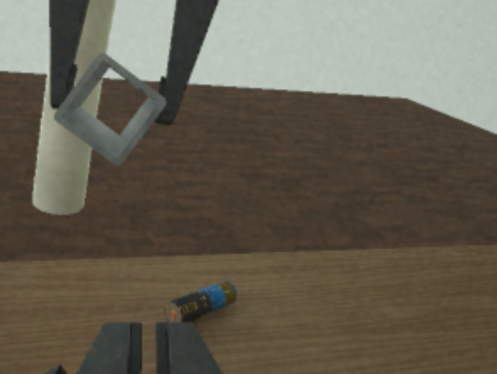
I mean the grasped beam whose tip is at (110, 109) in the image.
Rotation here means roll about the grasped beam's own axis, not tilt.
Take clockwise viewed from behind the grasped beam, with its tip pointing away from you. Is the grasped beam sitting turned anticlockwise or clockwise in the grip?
Anticlockwise
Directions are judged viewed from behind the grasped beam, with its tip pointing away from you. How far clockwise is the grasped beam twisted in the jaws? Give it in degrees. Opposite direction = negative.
-29
